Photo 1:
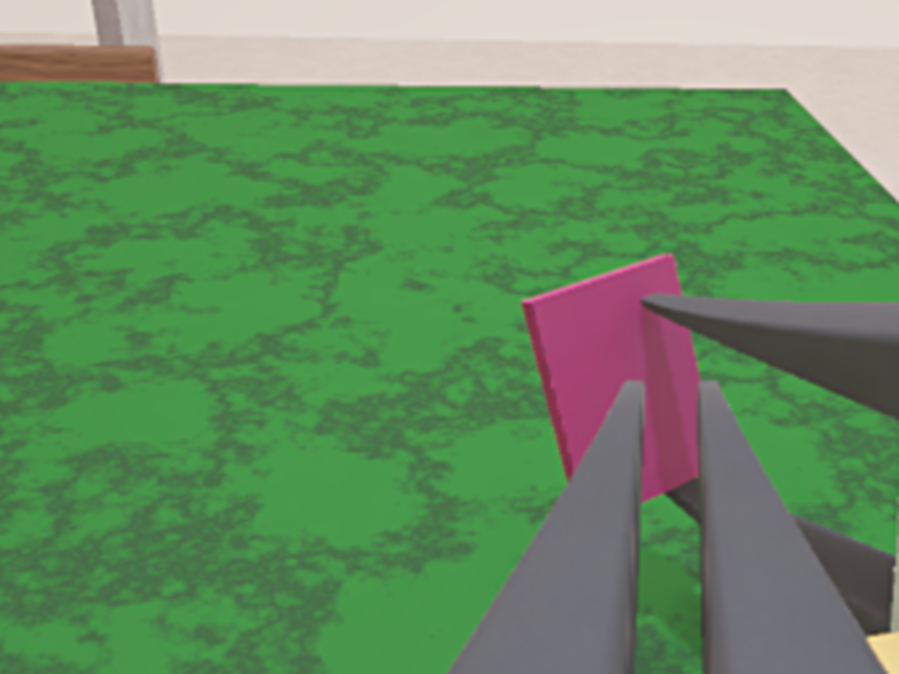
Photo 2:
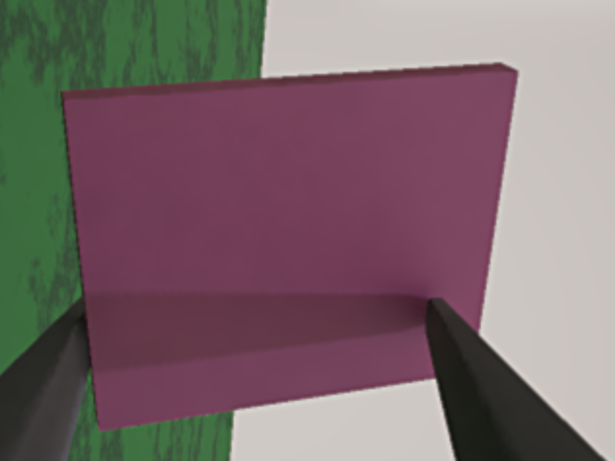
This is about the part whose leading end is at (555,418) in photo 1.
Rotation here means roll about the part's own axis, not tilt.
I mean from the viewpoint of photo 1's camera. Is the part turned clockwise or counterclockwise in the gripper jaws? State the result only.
Counterclockwise
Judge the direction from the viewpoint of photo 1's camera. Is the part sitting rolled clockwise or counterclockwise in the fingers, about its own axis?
Counterclockwise
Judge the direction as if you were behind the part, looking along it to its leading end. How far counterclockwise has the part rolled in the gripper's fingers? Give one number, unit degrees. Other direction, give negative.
-16
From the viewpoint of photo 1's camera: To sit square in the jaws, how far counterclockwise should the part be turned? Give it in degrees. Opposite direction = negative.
-16
